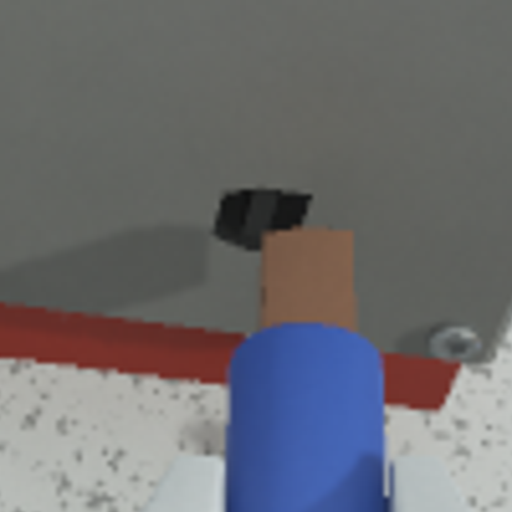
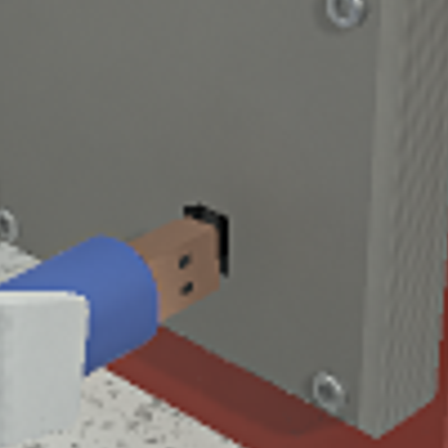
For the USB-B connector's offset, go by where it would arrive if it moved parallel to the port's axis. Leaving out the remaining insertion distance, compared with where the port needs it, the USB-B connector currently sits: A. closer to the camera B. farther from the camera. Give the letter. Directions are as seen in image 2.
A
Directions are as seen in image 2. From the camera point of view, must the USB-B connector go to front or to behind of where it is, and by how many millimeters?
To behind, 3.9 mm
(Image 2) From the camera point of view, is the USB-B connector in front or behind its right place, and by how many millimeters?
In front, 3.9 mm
